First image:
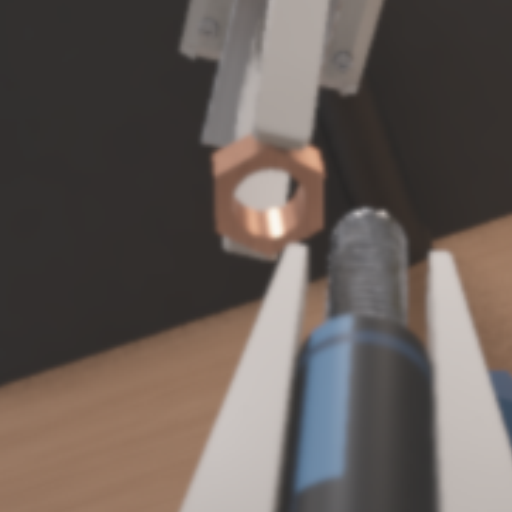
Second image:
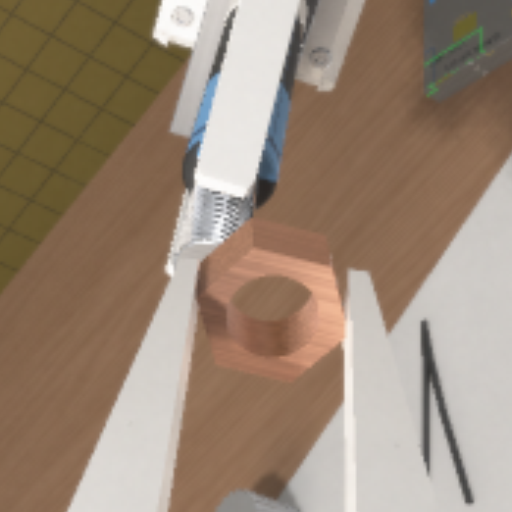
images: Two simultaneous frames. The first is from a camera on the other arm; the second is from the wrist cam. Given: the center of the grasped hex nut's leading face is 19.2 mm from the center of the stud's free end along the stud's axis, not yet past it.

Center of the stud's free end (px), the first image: (368,240)
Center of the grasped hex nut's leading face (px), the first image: (269,203)
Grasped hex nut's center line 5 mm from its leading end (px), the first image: (267,189)
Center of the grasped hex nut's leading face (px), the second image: (269,281)
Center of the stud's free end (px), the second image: (206,269)
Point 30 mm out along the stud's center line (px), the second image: (172,412)
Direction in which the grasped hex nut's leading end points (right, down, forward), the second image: [0.00, -0.39, 0.92]
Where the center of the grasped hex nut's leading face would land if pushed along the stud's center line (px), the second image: (283,198)
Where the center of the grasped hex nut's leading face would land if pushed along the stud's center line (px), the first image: (255,278)
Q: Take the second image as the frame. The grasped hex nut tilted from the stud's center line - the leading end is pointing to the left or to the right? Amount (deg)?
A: 6 deg left
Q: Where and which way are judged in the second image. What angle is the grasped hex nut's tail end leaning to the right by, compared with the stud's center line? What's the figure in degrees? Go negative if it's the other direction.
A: 6
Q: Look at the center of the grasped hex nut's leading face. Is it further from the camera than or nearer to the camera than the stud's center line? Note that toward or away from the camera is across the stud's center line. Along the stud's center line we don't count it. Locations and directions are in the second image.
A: Nearer
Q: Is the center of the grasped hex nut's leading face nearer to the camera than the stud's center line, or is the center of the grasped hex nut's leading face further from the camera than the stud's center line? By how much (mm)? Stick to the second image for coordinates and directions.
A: 14.2 mm nearer
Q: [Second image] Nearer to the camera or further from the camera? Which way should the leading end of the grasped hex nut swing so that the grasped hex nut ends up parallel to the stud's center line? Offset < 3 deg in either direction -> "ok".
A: Nearer
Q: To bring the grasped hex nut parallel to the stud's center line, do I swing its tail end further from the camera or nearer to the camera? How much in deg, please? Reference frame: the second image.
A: 9 deg further
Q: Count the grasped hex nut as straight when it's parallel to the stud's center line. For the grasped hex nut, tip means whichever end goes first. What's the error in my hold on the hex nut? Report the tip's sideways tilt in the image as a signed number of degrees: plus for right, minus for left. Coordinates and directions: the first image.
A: 9°
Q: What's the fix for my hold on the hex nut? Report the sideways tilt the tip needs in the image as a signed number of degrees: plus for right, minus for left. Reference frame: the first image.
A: -9°
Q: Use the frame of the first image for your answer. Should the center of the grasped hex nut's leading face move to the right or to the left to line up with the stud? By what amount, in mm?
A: 14.4 mm right
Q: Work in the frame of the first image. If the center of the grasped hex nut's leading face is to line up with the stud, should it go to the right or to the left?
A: Right
